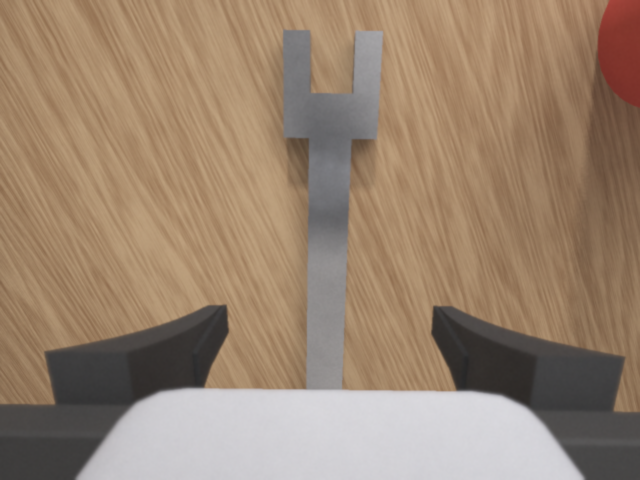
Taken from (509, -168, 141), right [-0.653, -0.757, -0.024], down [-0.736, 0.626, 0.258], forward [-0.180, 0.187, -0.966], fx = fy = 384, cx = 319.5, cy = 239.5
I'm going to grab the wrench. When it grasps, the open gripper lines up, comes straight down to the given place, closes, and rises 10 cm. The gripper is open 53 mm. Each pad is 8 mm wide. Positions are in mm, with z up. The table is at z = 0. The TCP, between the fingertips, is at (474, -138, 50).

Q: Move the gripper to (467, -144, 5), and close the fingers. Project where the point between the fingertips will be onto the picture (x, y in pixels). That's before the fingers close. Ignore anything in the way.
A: (352, 267)

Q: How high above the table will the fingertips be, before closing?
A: 5 mm

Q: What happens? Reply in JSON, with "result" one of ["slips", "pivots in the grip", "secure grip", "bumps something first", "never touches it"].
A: {"result": "secure grip"}

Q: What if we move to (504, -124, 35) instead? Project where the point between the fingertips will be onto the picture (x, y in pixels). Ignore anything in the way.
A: (225, 250)

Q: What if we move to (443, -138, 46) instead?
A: (399, 389)
